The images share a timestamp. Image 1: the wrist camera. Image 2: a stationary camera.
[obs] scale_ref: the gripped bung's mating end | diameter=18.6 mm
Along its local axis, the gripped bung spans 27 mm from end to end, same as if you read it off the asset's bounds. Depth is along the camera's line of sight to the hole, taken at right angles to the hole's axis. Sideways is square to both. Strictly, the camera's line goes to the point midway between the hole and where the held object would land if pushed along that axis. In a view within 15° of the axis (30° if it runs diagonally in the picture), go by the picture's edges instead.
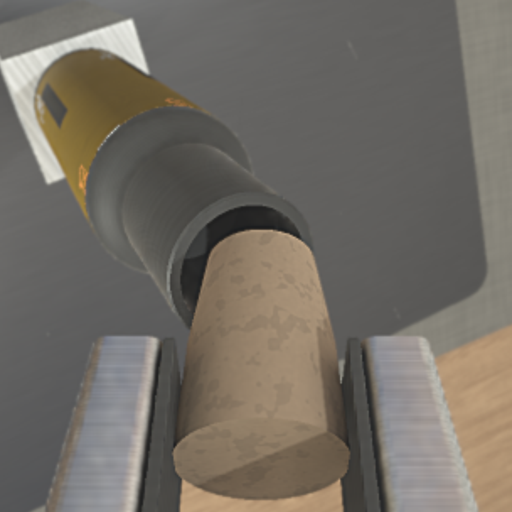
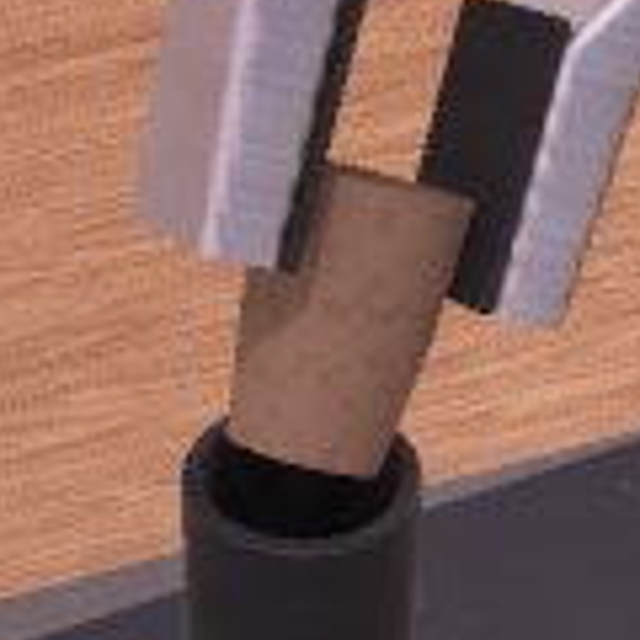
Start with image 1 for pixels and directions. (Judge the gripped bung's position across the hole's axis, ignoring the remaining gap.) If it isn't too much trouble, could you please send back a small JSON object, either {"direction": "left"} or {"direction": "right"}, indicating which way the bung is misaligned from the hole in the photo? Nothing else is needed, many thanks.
{"direction": "right"}
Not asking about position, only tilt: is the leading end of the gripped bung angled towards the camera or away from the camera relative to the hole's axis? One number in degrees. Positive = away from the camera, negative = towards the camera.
-8
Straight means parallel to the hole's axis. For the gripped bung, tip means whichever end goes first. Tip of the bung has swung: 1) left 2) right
2
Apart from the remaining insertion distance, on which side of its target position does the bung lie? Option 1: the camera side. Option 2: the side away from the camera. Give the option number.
1
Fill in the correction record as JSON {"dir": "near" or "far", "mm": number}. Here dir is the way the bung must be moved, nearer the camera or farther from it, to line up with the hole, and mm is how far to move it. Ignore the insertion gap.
{"dir": "far", "mm": 1}
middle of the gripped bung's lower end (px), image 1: (261, 264)
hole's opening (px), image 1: (244, 269)
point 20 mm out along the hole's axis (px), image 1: (308, 337)
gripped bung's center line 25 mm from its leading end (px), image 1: (261, 446)
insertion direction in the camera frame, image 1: [-0.40, -0.19, 0.90]
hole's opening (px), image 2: (302, 472)
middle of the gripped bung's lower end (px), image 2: (302, 454)
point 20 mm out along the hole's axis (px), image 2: (305, 306)
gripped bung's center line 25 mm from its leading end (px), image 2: (368, 195)
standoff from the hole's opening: 4 mm
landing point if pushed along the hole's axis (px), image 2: (301, 490)
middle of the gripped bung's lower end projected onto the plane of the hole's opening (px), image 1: (249, 252)
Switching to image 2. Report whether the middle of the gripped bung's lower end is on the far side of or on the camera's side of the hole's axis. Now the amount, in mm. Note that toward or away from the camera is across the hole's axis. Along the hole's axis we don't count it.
camera's side, 3 mm
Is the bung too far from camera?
No
